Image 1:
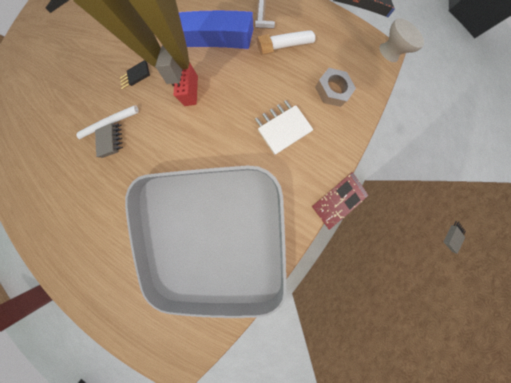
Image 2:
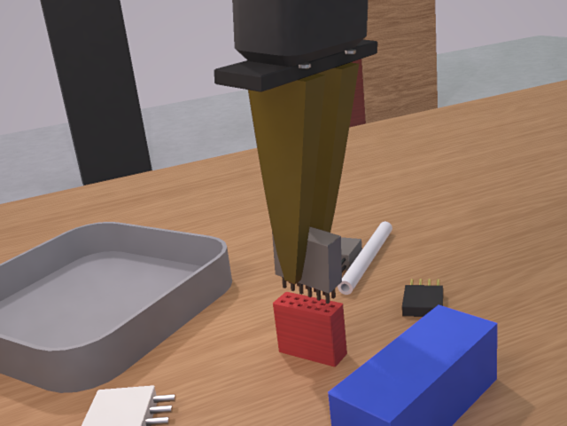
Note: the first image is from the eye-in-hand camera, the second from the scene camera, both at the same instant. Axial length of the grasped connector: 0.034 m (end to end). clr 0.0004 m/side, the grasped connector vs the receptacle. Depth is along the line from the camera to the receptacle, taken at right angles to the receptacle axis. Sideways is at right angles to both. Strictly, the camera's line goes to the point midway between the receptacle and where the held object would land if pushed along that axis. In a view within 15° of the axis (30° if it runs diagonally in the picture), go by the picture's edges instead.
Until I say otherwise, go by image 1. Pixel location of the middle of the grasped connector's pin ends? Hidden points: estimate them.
(179, 73)

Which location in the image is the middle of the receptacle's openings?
(181, 78)

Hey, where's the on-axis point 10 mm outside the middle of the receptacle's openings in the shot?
(177, 72)

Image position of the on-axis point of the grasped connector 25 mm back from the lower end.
(170, 56)

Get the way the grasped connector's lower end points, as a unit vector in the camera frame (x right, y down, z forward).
[-0.04, 0.05, 1.00]

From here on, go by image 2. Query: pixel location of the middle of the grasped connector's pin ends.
(308, 292)

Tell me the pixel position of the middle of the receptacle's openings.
(307, 303)

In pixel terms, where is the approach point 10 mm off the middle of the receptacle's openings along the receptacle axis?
(305, 285)

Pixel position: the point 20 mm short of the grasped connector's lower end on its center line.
(307, 257)

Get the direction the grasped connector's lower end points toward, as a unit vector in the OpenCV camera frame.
[0.06, 0.89, 0.46]

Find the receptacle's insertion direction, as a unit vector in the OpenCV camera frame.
[0.11, 0.93, 0.36]

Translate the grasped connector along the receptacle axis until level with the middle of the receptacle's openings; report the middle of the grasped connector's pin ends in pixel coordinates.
(309, 304)

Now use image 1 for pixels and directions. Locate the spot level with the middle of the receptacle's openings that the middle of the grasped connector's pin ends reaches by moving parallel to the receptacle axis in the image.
(181, 76)

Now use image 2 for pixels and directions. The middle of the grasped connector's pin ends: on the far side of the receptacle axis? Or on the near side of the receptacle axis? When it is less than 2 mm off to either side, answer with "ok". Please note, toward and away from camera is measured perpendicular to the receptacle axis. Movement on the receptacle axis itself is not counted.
ok

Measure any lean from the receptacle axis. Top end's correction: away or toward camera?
away

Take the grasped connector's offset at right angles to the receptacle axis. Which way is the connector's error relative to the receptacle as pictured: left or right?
Right

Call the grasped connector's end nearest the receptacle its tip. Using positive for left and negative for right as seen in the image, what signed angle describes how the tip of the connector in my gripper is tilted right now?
2.8°

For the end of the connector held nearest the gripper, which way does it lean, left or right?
right

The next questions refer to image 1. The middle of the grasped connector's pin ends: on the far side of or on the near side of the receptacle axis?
Far side

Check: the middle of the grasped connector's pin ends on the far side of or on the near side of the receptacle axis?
Far side
